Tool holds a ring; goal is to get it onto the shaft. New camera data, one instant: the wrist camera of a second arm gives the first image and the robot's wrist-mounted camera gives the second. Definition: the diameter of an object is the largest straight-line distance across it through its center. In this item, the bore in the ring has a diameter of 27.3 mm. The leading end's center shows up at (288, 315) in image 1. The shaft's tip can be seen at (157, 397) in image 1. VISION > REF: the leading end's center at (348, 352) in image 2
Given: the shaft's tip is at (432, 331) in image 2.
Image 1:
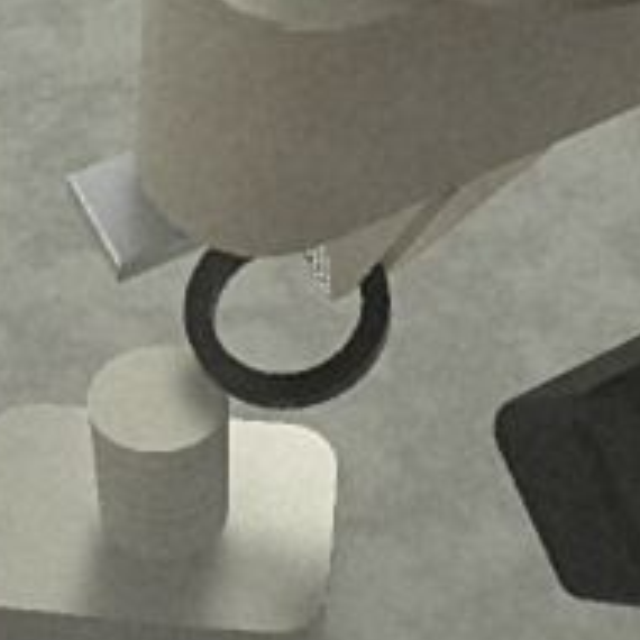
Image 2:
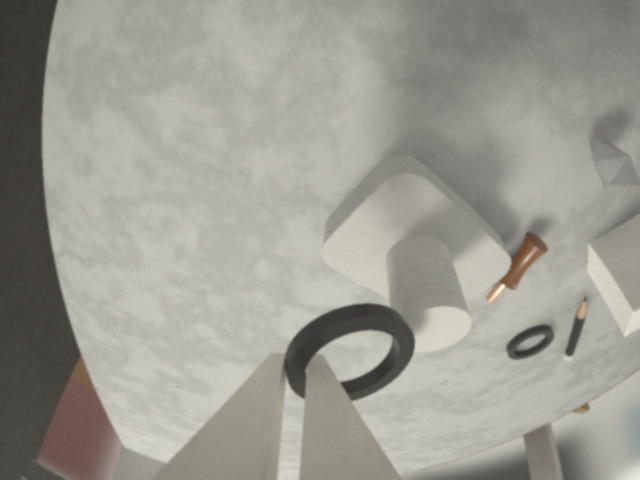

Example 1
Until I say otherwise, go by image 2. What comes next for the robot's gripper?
Swing the ring's back end 19° left and 8° away from the camera, pivoting on its leading end. Shift the ring 26.0 mm right and 7.0 mm away from the camera. Then slide it straight on.
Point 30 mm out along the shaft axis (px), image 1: (151, 279)
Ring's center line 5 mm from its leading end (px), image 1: (285, 303)
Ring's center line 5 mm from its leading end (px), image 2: (353, 365)
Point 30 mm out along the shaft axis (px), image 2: (447, 421)
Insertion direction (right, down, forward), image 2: [0.07, -0.63, 0.77]
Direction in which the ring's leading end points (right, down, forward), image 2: [-0.23, -0.45, 0.86]
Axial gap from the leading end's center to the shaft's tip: 8.4 mm
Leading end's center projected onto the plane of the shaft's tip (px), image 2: (348, 329)
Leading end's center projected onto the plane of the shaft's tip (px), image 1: (287, 346)
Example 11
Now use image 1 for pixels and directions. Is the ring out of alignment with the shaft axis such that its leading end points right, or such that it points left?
Right
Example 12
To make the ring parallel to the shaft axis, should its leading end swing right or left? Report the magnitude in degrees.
Left, 9°
